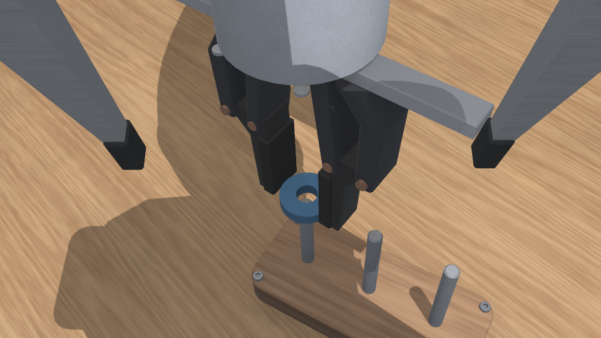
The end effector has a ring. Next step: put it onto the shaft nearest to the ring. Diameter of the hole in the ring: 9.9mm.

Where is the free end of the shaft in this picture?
(305, 203)

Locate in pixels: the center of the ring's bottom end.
(307, 201)

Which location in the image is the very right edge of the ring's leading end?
(334, 200)

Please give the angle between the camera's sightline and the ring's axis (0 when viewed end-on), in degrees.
36°

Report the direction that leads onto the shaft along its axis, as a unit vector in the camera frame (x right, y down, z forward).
[0.03, 0.64, 0.77]

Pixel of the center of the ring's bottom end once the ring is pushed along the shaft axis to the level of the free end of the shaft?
(307, 201)

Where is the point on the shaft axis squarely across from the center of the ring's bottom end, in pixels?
(305, 203)

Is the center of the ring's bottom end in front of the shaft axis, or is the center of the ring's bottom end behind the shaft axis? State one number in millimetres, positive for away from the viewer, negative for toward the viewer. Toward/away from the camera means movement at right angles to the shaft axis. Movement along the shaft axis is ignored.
1

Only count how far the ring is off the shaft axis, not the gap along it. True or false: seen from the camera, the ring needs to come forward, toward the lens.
True

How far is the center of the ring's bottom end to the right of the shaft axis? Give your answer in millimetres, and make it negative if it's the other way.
1

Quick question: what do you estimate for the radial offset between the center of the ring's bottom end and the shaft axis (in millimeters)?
1 mm
